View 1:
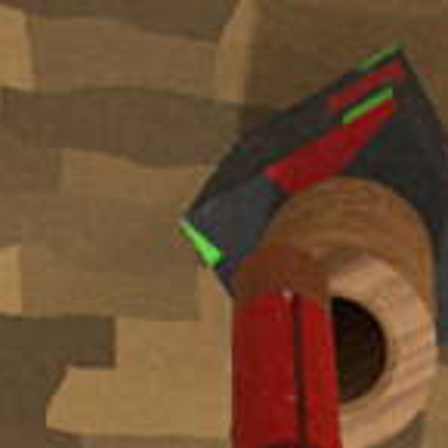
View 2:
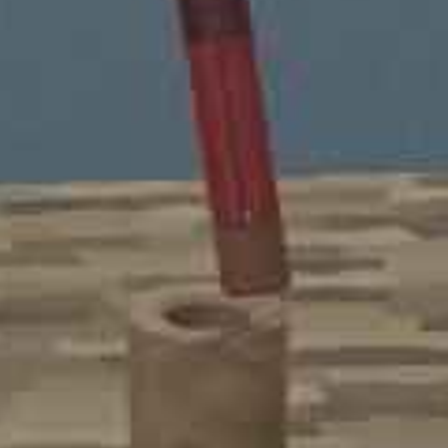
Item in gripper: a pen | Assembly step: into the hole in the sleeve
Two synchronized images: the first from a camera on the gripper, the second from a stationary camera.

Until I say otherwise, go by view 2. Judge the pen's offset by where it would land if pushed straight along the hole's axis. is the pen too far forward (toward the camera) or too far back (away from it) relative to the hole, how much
too far forward, 8.2 mm
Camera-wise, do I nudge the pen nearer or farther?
farther
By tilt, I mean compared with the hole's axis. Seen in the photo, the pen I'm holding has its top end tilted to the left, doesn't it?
Yes
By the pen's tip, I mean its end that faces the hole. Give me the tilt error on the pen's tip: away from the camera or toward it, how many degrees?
Toward the camera, 13.9°
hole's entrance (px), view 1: (330, 353)
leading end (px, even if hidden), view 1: (280, 282)
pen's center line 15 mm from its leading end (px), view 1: (283, 353)
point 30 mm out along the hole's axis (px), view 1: (315, 436)
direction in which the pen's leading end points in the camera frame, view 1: [-0.09, -0.61, 0.79]
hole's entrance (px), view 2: (207, 311)
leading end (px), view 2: (257, 292)
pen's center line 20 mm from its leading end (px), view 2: (237, 160)
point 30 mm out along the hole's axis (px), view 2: (208, 123)
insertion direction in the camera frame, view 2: [0.02, 0.97, 0.25]
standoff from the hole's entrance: 6.3 mm
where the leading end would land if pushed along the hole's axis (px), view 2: (257, 332)
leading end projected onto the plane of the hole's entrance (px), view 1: (284, 269)
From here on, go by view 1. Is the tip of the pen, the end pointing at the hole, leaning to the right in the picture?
No
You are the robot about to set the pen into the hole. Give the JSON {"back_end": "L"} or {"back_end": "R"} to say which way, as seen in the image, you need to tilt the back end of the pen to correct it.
{"back_end": "L"}
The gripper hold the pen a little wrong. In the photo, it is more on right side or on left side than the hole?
Left side
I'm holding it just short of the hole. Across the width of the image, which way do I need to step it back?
To the right.
